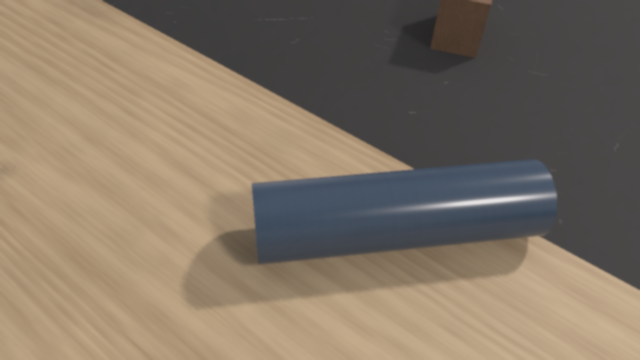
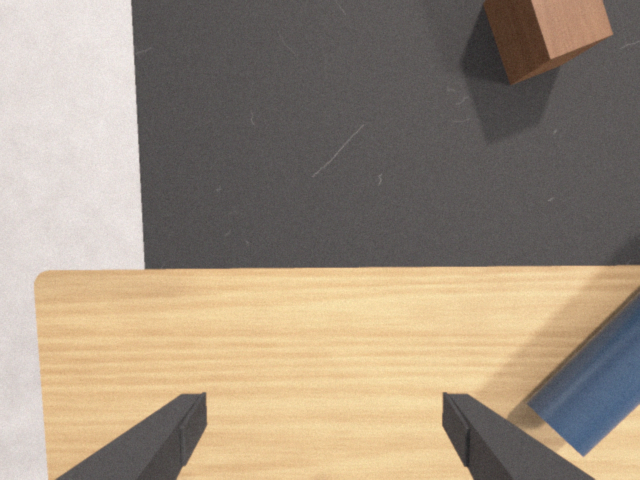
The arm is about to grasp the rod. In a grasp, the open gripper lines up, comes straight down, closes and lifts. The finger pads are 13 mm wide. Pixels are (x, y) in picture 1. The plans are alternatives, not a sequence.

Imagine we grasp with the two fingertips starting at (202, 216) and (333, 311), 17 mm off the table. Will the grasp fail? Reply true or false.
true

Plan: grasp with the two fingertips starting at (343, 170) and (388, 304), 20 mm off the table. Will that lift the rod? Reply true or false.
true

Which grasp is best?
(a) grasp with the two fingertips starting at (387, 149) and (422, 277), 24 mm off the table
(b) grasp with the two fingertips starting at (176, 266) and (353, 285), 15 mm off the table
(a)

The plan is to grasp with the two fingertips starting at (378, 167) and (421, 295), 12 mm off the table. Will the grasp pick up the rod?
Yes.

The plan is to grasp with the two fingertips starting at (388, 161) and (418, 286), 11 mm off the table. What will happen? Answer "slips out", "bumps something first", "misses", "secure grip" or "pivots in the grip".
secure grip

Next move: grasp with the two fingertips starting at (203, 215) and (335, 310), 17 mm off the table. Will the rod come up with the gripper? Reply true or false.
false

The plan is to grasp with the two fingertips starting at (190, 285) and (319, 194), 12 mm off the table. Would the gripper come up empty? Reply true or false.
true

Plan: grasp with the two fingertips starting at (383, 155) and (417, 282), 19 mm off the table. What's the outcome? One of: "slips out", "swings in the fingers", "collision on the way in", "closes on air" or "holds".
holds

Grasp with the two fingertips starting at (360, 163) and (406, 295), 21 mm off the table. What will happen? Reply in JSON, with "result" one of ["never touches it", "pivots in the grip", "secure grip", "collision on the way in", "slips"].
{"result": "secure grip"}
